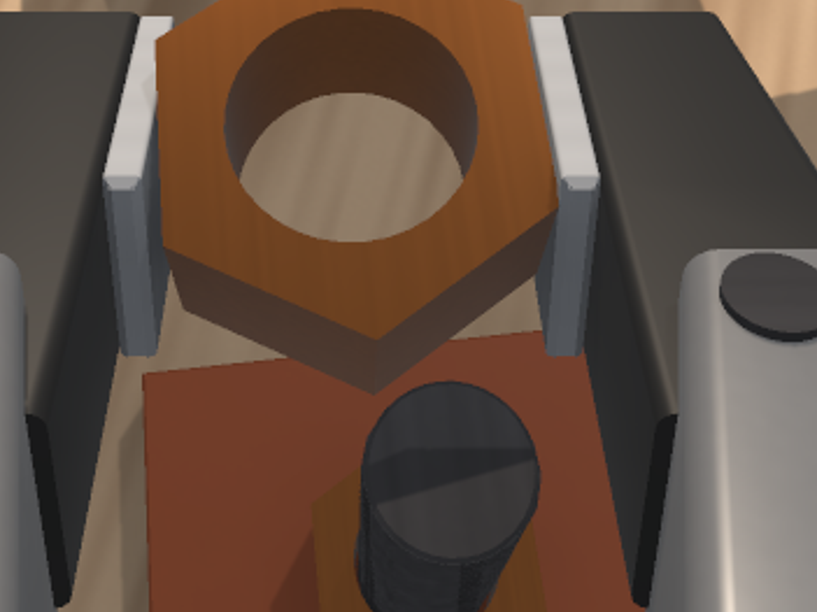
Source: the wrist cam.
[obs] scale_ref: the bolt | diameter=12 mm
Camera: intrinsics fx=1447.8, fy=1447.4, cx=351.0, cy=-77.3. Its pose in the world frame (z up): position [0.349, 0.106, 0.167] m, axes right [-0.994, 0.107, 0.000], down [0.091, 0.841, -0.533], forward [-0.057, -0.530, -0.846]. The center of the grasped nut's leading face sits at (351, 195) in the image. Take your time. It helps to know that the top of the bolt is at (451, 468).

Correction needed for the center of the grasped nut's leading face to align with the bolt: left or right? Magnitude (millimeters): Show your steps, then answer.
Bottom at (351, 195), bolt at (451, 468)
Gap along the axis ≈ 22.6 mm
Pushed straight on, it lands at (351, 318)
Its miss has a component of 97.5 px left
Scale that way ≈ 14.86 px/mm
Offset = 97.5 / 14.86 = 6.6 mm
Answer: 6.6 mm right
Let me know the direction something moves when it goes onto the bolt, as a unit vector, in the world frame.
[0.00, 0.00, -1.00]
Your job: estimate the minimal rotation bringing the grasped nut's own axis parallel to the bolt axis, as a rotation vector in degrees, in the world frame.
[0, 0, 0]
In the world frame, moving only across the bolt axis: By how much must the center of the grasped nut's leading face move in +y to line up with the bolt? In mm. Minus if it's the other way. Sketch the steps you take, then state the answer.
Move right ≈ 6.6 mm, along [-0.99, 0.11, 0.00]
Move down in the image ≈ 9.9 mm, along [0.11, 0.99, 0.00]
y: 6.6 × 0.11 + 9.9 × 0.99 = 10.5 mm
Answer: 10.5
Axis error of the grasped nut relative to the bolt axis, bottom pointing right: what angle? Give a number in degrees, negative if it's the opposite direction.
0
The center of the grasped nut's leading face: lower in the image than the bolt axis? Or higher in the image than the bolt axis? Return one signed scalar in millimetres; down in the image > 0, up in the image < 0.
-9.9
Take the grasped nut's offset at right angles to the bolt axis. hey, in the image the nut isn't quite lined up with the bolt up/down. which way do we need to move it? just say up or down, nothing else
down
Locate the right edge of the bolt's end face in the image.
(539, 468)
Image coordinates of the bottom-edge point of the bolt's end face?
(454, 563)
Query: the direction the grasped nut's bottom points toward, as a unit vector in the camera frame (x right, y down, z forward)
[0.00, 0.53, 0.85]
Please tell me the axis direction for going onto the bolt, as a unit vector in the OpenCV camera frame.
[0.00, 0.53, 0.85]
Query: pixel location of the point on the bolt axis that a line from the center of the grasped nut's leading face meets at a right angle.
(476, 375)
